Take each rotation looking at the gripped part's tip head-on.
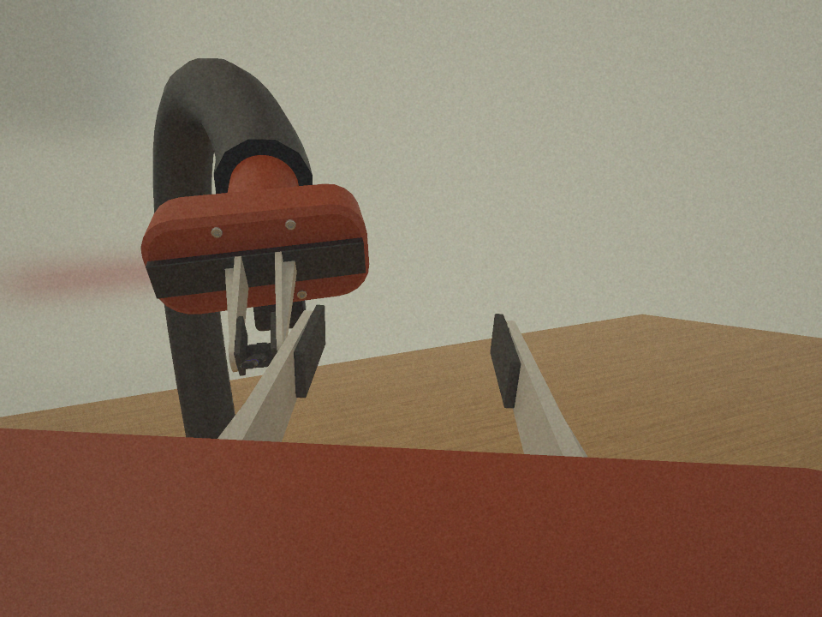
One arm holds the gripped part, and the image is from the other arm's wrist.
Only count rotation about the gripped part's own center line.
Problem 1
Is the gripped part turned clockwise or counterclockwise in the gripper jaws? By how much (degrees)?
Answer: 4 deg clockwise
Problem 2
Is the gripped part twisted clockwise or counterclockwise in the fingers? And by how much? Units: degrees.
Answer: 4 deg clockwise
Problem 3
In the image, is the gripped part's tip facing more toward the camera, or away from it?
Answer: Toward
